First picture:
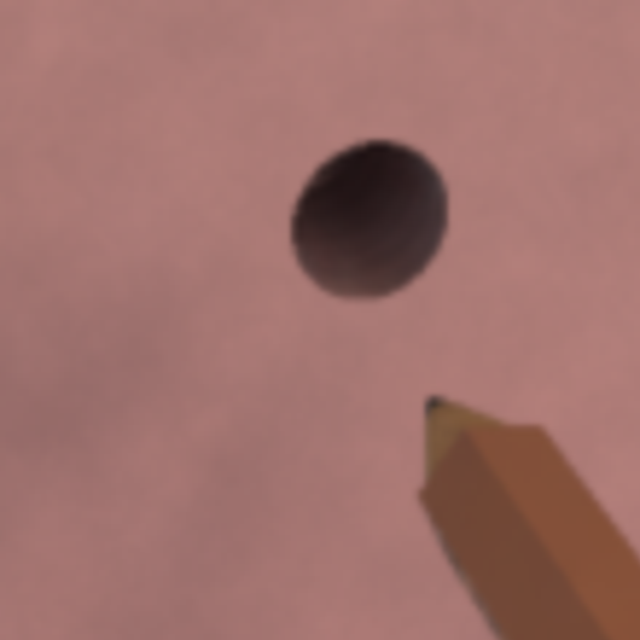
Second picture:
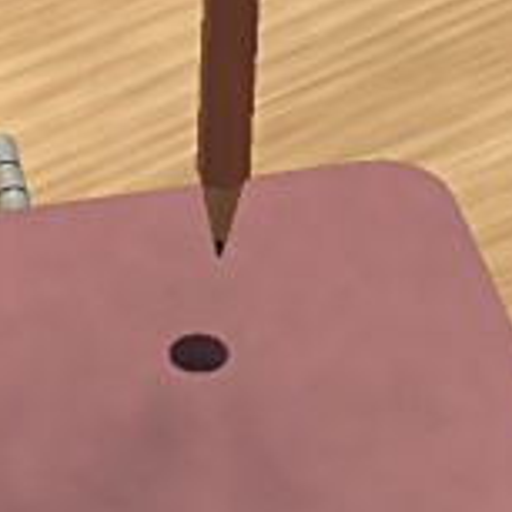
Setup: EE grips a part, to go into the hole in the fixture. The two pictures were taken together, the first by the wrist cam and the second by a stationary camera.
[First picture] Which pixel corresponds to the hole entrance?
[369, 221]
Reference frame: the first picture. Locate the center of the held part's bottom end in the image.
[432, 402]
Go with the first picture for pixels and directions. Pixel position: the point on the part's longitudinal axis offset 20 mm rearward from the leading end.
[519, 530]
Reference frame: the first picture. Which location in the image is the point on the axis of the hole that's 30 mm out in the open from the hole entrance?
[487, 382]
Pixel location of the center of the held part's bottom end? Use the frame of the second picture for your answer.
[219, 255]
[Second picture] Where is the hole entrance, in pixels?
[198, 353]
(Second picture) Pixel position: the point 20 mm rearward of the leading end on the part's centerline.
[224, 141]
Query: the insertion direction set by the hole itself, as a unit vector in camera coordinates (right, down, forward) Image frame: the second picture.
[0.02, 0.60, 0.80]
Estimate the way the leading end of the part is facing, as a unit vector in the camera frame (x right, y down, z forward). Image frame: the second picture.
[0.02, 0.60, 0.80]
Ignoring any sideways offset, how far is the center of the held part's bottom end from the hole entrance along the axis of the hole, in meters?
0.0213 m
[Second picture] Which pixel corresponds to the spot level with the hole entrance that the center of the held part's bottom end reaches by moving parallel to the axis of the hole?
[213, 367]
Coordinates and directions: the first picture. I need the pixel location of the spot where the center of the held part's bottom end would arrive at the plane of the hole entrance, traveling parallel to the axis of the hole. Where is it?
[354, 287]
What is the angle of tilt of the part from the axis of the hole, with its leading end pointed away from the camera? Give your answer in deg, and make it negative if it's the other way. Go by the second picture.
0
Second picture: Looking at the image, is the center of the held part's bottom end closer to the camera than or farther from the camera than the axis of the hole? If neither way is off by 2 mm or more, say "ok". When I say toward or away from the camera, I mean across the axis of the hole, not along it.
Closer
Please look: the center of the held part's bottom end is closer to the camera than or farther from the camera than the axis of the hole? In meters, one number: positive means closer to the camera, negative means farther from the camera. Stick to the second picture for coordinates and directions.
0.0031
